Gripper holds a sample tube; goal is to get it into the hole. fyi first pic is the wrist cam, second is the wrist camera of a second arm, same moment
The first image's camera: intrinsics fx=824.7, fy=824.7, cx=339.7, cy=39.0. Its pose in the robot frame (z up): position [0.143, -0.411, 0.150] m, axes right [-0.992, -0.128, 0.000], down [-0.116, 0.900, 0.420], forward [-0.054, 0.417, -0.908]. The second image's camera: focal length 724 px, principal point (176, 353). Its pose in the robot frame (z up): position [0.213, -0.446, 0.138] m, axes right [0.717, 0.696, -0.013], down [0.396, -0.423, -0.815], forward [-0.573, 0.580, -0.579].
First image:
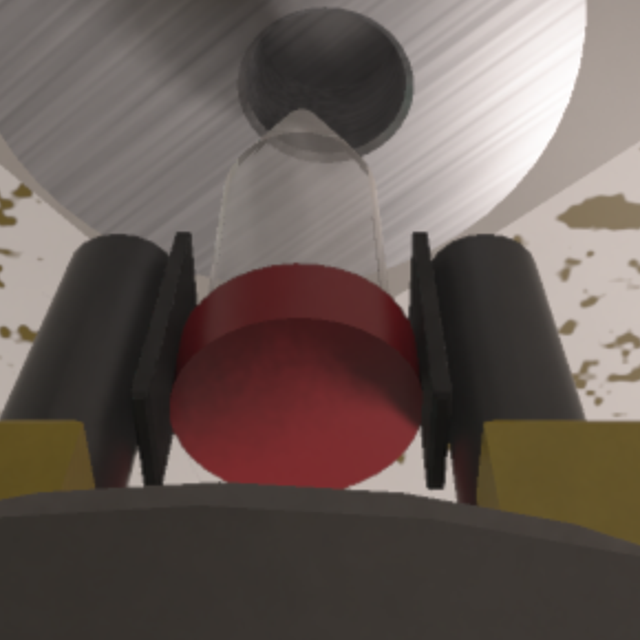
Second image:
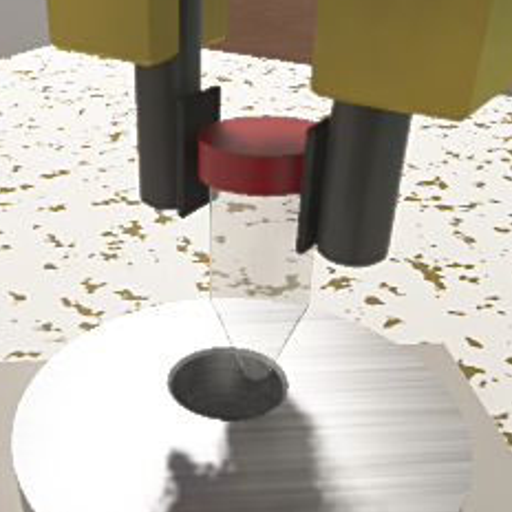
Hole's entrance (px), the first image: (325, 88)
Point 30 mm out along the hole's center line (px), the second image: (231, 249)
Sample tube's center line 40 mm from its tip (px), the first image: (298, 334)
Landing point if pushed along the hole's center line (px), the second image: (256, 373)
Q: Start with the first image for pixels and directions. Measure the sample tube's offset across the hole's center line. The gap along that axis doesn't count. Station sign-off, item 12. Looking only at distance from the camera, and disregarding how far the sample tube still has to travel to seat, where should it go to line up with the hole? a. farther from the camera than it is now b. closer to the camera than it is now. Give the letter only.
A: b
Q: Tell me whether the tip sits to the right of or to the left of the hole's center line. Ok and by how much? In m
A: Left, 0.003 m
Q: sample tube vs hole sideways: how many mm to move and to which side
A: 3 mm, right
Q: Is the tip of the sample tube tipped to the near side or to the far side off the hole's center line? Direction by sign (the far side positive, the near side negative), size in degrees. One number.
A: -1
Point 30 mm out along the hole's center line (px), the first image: (321, 218)
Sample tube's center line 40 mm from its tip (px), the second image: (264, 187)
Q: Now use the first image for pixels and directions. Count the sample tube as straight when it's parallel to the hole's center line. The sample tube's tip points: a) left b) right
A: a
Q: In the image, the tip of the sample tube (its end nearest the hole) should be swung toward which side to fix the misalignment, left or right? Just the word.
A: right
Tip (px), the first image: (301, 123)
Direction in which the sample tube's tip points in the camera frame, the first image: [-0.03, -0.44, 0.90]
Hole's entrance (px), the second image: (227, 381)
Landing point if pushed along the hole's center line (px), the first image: (301, 122)
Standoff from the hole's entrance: 0.000 m
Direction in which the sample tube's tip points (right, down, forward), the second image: [0.03, 0.84, 0.55]
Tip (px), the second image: (256, 372)
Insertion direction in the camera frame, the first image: [0.00, -0.42, 0.91]
